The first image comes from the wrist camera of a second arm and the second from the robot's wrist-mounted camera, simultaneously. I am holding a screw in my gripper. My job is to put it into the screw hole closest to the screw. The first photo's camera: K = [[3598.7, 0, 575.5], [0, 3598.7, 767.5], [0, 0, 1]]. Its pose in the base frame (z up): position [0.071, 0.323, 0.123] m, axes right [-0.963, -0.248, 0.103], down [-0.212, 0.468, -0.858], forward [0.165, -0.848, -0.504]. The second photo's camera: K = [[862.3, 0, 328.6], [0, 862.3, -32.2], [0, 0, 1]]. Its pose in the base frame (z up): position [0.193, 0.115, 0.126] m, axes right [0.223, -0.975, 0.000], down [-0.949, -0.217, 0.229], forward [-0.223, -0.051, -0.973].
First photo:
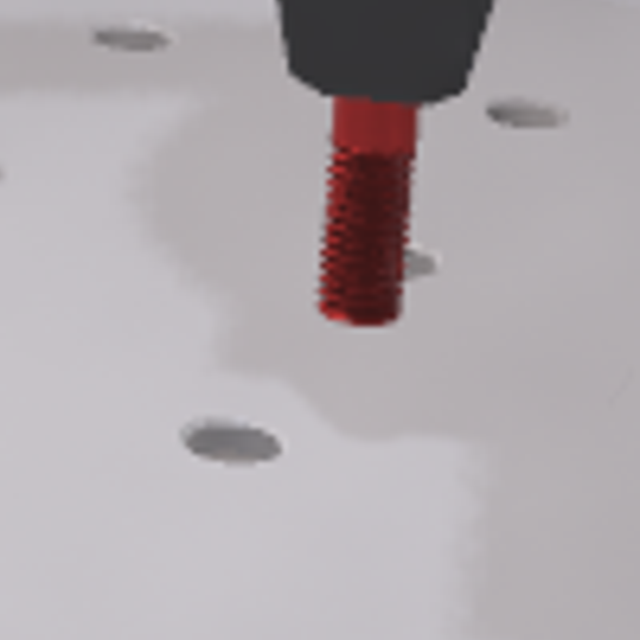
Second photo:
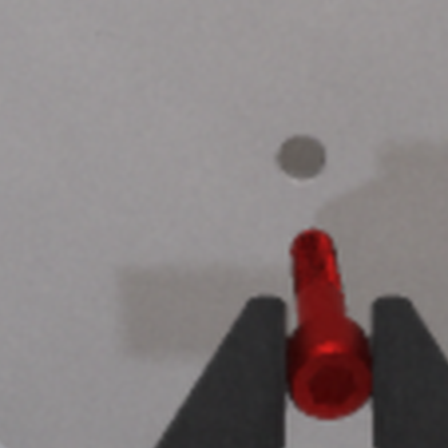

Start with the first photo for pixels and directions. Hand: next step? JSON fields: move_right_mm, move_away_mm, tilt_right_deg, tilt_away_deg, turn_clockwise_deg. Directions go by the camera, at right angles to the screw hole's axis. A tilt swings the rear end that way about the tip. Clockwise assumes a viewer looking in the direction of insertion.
{"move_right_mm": -7.9, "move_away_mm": -1.1, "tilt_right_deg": -1, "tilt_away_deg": -6, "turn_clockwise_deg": 0}
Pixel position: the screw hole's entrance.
(233, 439)
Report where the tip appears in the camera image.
(358, 313)
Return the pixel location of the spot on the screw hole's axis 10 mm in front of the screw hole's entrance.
(241, 306)
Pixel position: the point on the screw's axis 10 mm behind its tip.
(371, 172)
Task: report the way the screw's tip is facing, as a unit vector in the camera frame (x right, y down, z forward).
[-0.11, 0.90, 0.42]
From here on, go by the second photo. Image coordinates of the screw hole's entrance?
(301, 159)
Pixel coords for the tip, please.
(312, 247)
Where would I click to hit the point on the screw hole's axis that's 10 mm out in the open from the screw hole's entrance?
(299, 194)
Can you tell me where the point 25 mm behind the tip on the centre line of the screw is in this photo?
(331, 379)
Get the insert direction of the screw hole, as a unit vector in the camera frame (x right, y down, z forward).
[0.00, -0.23, 0.97]
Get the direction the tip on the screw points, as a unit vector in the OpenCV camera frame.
[-0.10, -0.23, 0.97]
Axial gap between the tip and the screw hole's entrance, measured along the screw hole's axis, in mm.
9.6 mm
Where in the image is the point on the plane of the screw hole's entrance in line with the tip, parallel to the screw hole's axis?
(313, 210)
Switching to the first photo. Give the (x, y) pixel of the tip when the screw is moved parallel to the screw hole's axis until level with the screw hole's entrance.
(348, 440)
